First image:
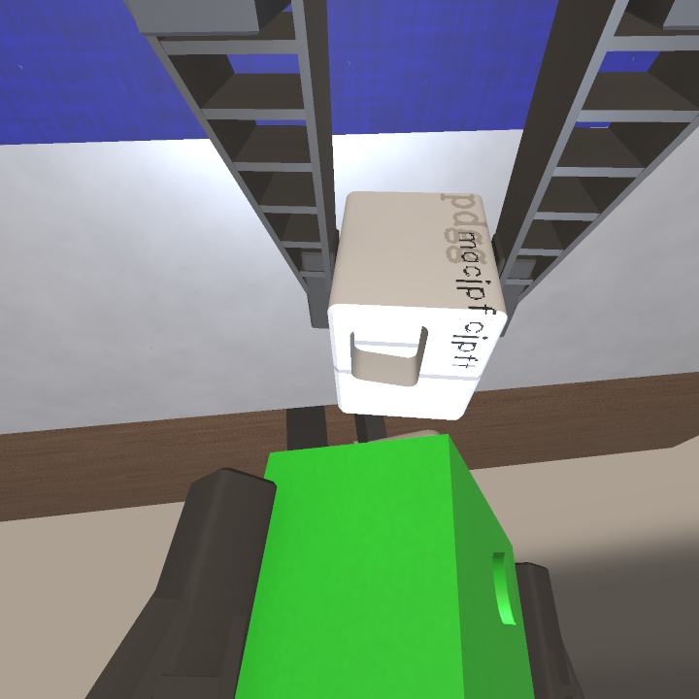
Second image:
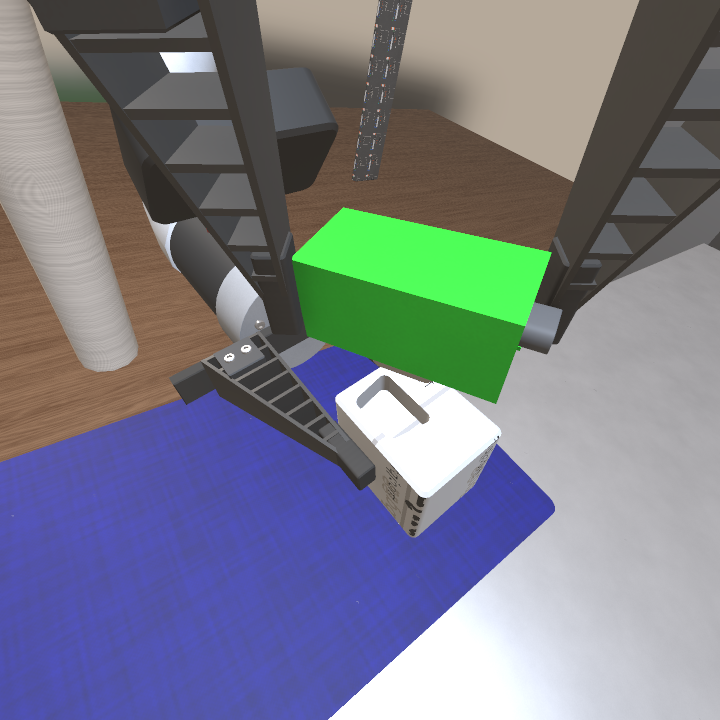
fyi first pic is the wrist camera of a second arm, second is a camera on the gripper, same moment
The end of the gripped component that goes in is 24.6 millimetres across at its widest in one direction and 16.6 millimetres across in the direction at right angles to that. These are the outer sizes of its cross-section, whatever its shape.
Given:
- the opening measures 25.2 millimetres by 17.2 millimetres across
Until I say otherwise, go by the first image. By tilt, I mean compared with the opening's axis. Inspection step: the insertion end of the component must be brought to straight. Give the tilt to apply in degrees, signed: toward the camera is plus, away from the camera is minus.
2°
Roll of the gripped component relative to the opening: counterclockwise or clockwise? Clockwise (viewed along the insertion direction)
counterclockwise
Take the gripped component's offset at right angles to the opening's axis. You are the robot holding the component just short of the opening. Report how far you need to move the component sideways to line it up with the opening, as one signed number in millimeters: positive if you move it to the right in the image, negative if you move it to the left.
-6 mm
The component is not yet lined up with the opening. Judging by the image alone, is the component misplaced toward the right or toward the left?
Toward the right
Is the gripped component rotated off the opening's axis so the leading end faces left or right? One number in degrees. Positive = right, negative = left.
1
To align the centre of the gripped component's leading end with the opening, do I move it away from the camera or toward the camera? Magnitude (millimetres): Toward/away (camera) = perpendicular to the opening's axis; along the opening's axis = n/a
toward, 1 mm
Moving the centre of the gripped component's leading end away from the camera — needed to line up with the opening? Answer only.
no
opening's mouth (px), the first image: (386, 358)
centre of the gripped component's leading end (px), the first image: (414, 459)
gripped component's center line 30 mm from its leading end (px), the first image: (414, 646)
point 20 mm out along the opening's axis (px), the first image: (383, 436)
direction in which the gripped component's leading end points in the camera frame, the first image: [0.11, -0.78, 0.62]
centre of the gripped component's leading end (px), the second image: (410, 356)
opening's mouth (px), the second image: (390, 407)
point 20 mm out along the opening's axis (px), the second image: (392, 372)
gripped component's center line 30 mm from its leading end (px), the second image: (416, 278)
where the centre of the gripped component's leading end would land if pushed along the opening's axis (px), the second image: (405, 399)
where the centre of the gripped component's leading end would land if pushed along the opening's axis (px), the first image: (413, 362)
